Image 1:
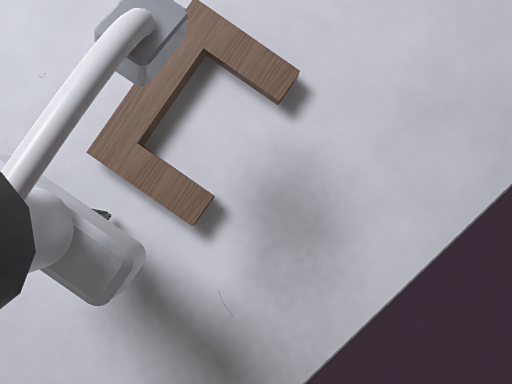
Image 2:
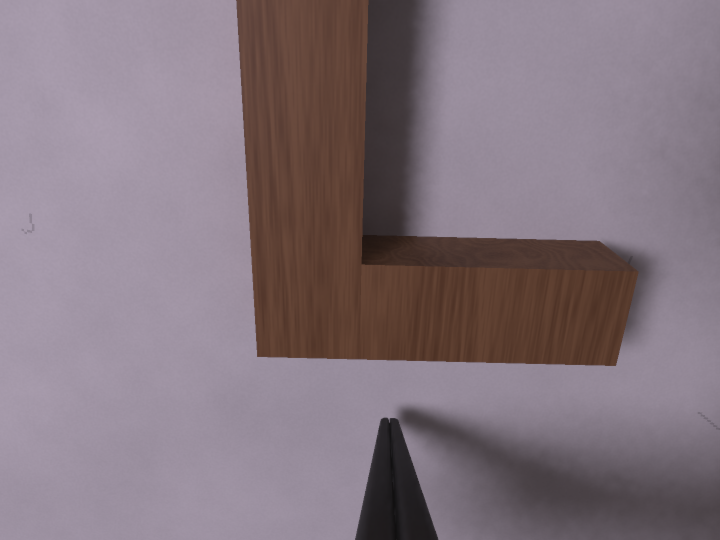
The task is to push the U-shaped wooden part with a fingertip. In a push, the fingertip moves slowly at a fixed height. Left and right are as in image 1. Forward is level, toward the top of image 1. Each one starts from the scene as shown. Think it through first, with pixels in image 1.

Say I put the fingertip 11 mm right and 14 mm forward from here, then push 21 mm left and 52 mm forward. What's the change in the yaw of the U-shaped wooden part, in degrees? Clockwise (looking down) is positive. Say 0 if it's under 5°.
Center of mass: [183, 105]
Path: [121, 198] to [94, 130]
Looking along the push, its line passes 69 mm left of the center of mass.
Pushing on the left turns it clockwise.
Answer: 15

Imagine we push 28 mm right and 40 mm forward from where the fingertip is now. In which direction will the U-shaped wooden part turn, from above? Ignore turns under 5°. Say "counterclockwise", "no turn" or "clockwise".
Center of mass: [183, 105]
Path: [106, 217] to [143, 164]
The line of the push goes through the center of mass.
That leaves almost no lever to turn it.
Answer: no turn

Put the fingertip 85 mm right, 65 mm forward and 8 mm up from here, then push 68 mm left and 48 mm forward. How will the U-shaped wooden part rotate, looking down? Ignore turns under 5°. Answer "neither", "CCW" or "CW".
Center of mass: [183, 105]
Path: [218, 130] to [126, 66]
The line of the push goes through the center of mass.
That leaves almost no lever to turn it.
Answer: neither

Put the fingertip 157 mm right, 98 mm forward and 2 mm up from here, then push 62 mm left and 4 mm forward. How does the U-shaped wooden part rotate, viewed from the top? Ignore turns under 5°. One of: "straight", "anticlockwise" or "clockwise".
Center of mass: [183, 105]
Path: [315, 86] to [232, 80]
Looking along the push, its line passes 22 mm right of the center of mass.
Pushing on the right turns it counterclockwise.
Answer: anticlockwise

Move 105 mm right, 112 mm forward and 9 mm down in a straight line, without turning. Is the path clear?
Path of the gripper's tip: [106, 217] to [246, 71]
Height above the table: 8 mm to 0 mm
After 30 mm, a finger hits the U-shaped wooden part at [136, 186].
Answer: No
